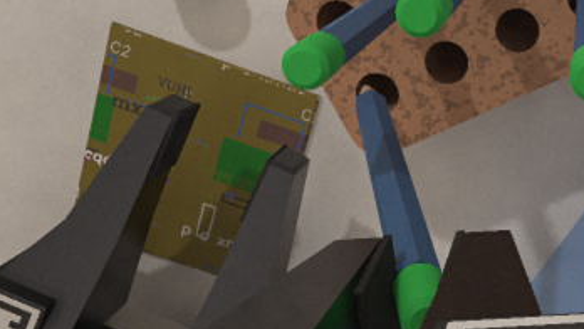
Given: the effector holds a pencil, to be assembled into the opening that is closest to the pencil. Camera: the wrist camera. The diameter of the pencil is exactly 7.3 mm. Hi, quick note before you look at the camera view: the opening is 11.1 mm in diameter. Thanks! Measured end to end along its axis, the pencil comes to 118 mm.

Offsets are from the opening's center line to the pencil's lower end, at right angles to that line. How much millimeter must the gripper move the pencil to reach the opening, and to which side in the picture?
0.7 mm to the right
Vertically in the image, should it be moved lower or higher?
Lower
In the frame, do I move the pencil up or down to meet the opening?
down
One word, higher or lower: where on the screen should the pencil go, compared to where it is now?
lower
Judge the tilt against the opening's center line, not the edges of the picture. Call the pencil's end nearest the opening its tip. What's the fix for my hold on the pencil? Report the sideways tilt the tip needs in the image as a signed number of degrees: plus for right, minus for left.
16°
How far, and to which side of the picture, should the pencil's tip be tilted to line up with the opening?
16° to the right
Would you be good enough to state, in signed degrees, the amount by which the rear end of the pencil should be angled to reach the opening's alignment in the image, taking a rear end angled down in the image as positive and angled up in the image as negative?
-3°
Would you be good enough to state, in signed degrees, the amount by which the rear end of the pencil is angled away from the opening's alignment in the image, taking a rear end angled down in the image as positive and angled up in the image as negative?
+3°
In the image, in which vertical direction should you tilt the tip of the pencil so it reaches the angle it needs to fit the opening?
Down
